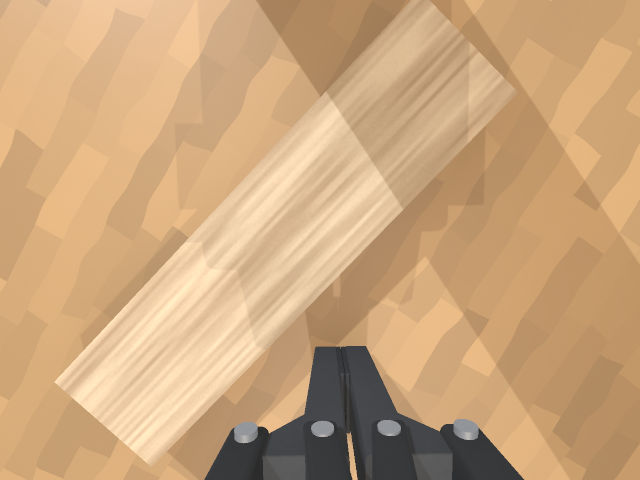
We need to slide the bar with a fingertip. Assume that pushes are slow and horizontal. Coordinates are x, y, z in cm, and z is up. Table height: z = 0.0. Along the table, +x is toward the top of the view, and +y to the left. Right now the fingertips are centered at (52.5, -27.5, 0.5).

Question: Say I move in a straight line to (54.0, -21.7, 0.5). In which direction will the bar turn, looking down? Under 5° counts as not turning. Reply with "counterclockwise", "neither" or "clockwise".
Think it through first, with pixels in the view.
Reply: The push goes from (341, 371) to (168, 326).
In the view, it goes mostly left.
The center of mass is at (281, 239).
The push's line passes below the center of mass.
Pushing left, below the center of mass, turns it clockwise.
Answer: clockwise
